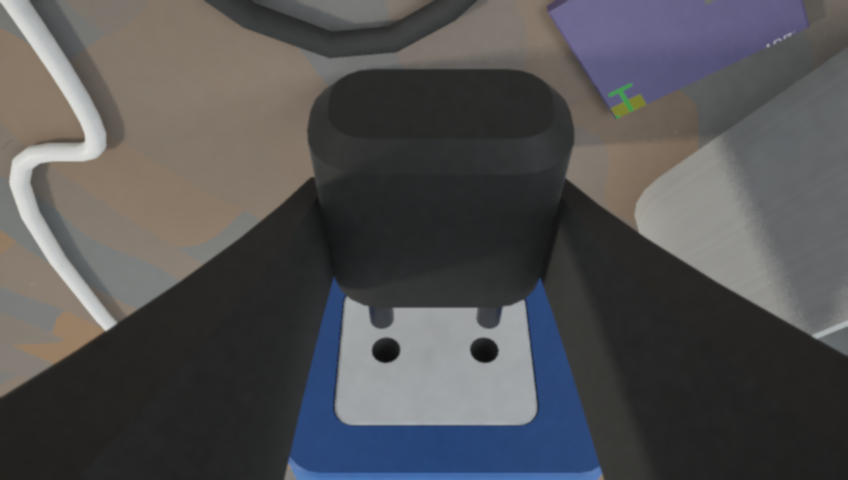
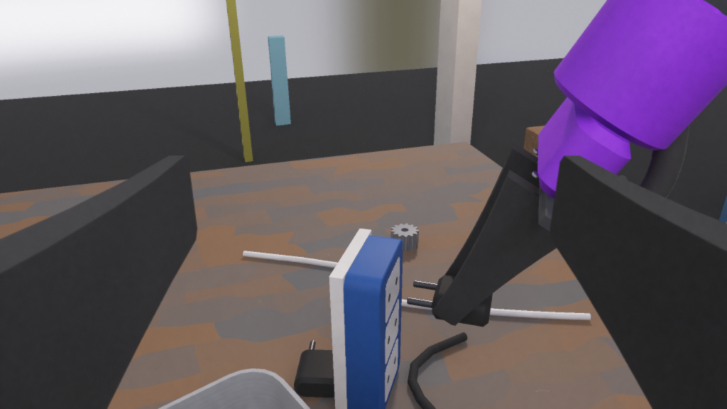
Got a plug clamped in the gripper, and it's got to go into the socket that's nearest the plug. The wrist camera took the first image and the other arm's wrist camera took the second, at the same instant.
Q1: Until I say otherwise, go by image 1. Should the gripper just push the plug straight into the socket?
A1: Yes. It's lined up and straight, so slide it straight in.
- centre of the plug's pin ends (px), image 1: (435, 319)
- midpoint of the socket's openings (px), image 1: (435, 350)
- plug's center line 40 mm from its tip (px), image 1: (439, 159)
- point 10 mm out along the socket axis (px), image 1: (436, 323)
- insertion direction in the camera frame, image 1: [0.00, 0.62, 0.79]
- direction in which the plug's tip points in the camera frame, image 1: [0.00, 0.62, 0.79]
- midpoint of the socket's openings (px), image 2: (393, 289)
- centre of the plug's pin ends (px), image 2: (410, 291)
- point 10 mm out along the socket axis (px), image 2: (408, 291)
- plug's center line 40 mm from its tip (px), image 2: (475, 302)
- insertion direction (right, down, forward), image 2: [-0.96, -0.12, 0.26]
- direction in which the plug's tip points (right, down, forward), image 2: [-0.96, -0.12, 0.26]
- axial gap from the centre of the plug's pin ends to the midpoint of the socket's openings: 11.3 mm
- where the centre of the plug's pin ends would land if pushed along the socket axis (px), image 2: (393, 289)
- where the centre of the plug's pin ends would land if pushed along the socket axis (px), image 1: (434, 349)
